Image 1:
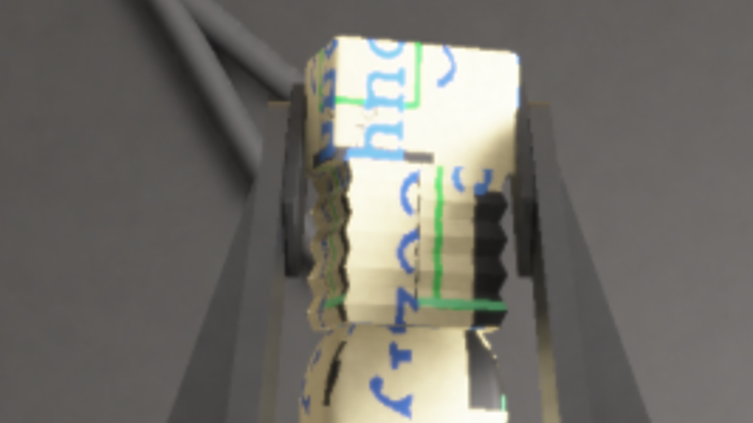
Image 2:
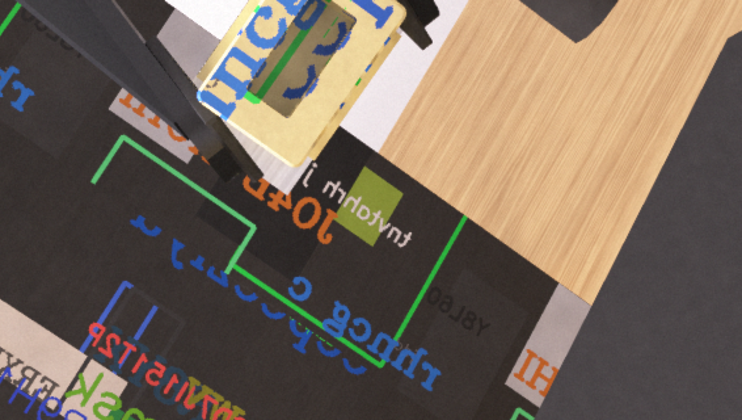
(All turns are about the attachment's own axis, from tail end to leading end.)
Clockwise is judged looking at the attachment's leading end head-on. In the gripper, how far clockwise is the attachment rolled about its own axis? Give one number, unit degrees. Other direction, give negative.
-17

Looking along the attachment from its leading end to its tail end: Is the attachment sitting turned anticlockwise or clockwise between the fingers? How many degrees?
Anticlockwise, 17°

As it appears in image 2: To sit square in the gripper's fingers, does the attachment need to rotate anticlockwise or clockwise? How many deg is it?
Clockwise, 17°

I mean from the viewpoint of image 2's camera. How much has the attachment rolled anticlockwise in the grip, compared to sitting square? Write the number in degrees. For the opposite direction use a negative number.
17
